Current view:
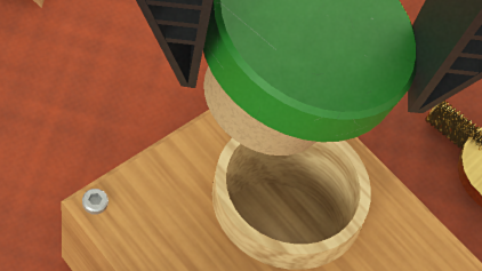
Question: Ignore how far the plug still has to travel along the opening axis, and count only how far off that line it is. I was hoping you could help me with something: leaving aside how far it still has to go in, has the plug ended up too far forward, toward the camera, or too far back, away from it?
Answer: back
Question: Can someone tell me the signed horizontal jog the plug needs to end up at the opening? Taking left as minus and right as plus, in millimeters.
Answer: +10 mm
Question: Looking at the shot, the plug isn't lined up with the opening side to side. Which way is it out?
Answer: Left
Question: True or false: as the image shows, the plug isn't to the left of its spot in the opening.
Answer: False
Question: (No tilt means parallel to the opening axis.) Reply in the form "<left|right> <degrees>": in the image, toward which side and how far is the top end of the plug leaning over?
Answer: right 13
